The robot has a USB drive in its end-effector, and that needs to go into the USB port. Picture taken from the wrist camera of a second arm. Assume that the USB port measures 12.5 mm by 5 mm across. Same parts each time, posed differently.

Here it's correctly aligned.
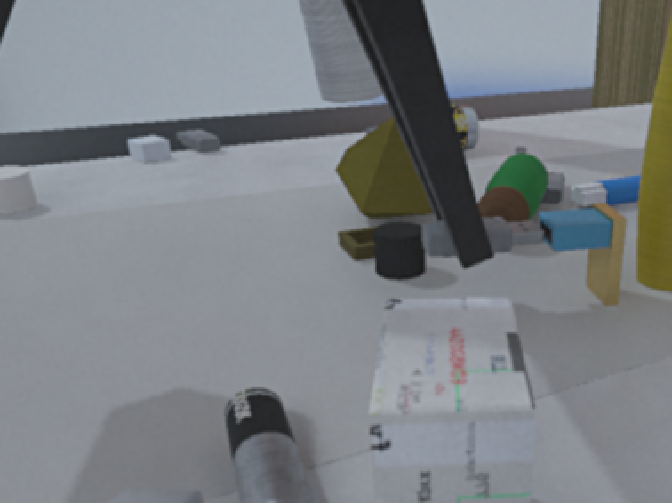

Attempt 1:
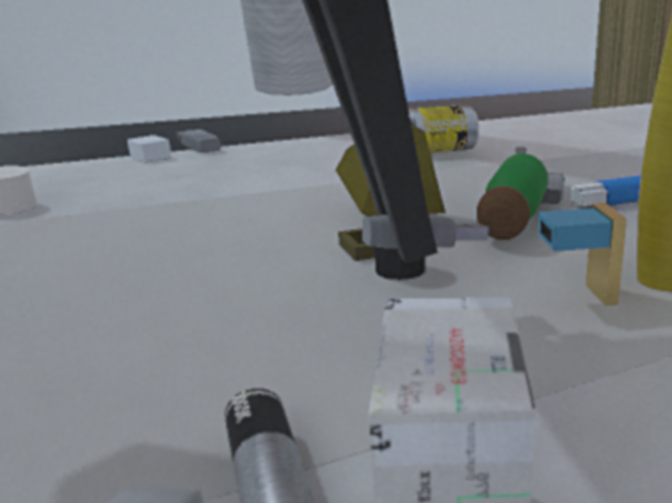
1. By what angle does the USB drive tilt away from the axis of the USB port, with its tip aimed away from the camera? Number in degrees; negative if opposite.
6
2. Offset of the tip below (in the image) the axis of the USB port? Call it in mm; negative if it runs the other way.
-1.5
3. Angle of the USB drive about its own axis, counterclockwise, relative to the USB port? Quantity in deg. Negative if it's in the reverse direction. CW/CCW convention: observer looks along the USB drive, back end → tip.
11
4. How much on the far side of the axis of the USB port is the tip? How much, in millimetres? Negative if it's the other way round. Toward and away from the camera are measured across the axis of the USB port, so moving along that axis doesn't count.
0.6
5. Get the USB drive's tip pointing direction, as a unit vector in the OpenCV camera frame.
[0.92, -0.04, 0.39]

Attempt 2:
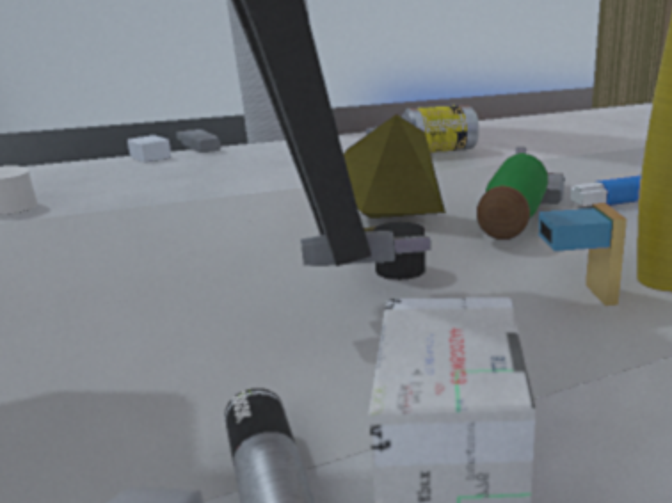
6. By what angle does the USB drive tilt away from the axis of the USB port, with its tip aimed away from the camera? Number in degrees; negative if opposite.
0
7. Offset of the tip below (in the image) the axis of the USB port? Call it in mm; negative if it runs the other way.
0.9
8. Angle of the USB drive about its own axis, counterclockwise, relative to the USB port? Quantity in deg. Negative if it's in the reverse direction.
17
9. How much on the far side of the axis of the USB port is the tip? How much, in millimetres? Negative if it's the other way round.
-4.6
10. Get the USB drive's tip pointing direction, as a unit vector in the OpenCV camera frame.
[0.95, -0.10, 0.28]

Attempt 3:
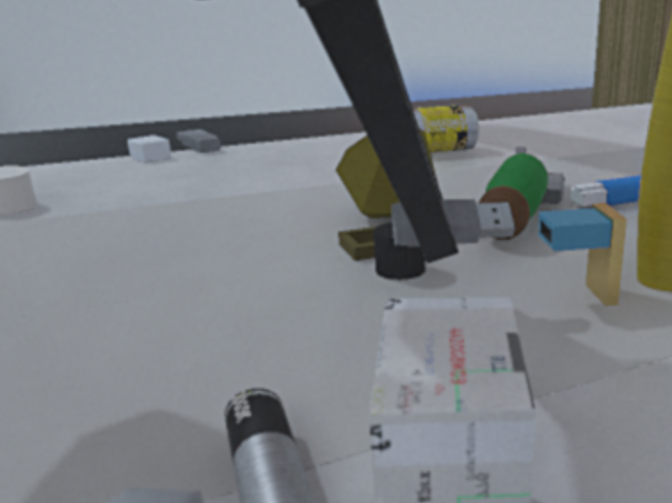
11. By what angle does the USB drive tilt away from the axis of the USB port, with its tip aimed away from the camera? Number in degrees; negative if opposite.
-4
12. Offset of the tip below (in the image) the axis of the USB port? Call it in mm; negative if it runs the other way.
-5.0
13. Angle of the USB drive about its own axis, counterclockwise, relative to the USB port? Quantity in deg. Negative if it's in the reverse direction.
-30
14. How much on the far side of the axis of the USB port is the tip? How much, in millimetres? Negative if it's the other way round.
-1.7
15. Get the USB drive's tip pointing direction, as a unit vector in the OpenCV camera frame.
[0.97, -0.07, 0.23]

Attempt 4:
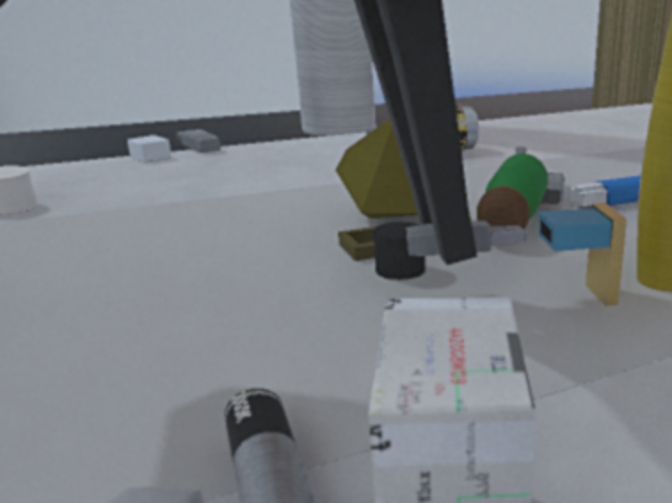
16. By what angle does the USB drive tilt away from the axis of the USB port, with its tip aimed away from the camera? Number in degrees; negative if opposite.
-8
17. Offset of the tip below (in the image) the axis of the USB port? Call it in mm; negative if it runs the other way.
0.2
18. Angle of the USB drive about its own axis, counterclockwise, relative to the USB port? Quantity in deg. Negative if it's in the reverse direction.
11
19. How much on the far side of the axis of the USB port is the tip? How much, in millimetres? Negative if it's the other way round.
2.5
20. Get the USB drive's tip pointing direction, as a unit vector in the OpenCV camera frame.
[0.98, -0.08, 0.15]
